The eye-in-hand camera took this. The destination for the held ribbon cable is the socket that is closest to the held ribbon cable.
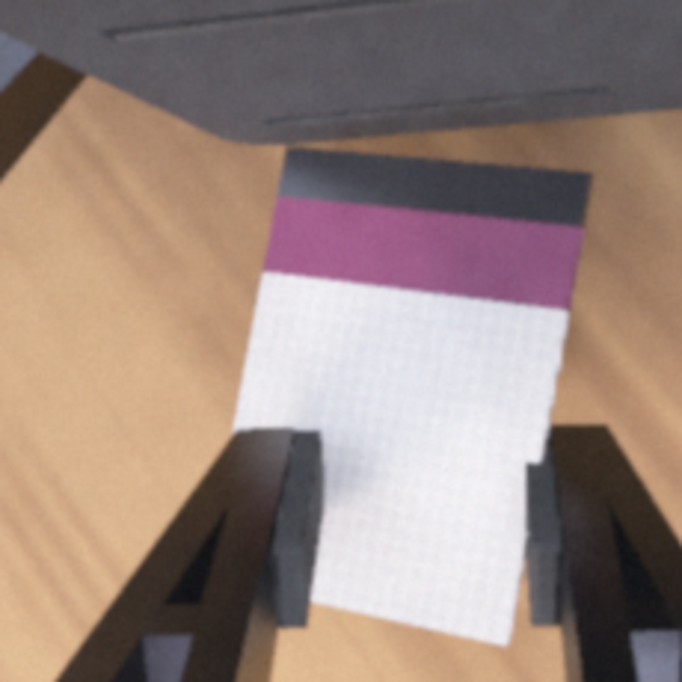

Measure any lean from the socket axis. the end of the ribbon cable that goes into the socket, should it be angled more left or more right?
left
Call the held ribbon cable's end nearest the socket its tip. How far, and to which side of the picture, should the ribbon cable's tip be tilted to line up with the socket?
11° to the left
